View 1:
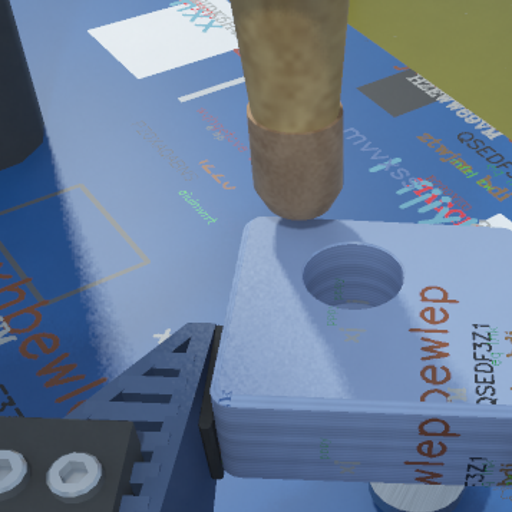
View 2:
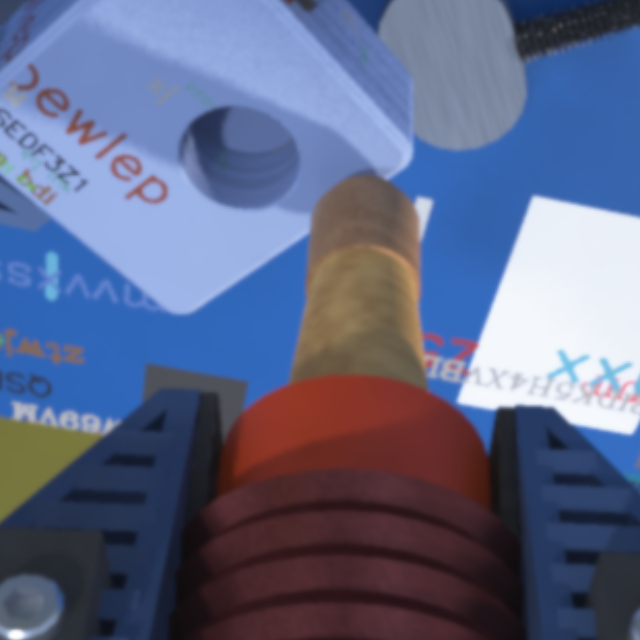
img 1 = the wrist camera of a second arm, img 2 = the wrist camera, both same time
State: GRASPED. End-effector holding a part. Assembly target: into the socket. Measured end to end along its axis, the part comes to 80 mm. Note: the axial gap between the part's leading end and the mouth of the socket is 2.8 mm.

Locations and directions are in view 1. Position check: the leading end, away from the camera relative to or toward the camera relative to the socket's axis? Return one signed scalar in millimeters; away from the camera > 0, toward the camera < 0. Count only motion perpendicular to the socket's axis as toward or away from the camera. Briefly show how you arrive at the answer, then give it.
View 1: leading end at (299, 200), socket at (353, 274)
View 2: leading end at (366, 209), socket at (239, 160)
Let g be the gap along the axis, d the offset away from view 1's camera, and s the offset to the right in view 1
s ≈ -7.8 mm
In view 1 it looks 11.1 mm out along the axis: 0.77 g + 0.64 d + 0.02 s = 11.1
In view 2 it looks 16.2 mm across the axis (right is positive): 0.83 d - 0.56 s = 16.2
Solving: g = 2.8 mm, d = 14.3 mm
Answer: +14.3
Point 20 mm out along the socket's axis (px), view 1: (354, 153)
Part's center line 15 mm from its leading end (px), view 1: (295, 110)
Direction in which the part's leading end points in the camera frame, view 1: [-0.06, 0.66, 0.75]
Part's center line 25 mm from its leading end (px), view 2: (360, 348)
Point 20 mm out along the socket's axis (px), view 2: (224, 267)
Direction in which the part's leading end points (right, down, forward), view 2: [0.02, -0.79, 0.61]
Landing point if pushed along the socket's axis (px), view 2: (366, 195)
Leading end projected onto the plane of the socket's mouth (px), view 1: (300, 215)
